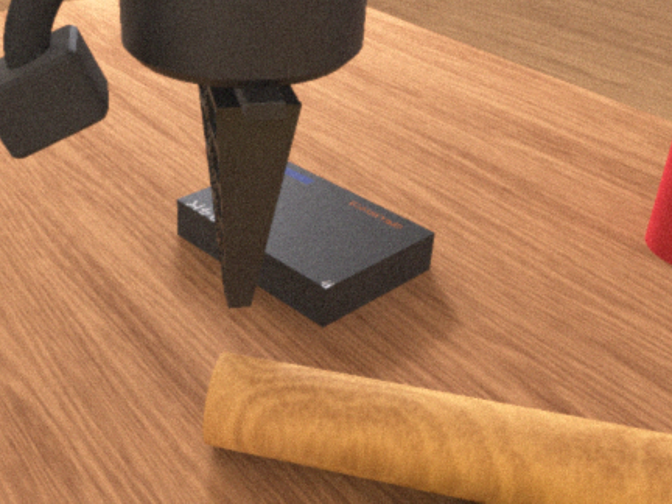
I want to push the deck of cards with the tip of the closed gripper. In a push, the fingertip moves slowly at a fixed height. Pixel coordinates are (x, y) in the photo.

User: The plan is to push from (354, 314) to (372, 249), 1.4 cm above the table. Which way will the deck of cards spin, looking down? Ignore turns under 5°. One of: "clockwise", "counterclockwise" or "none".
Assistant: counterclockwise
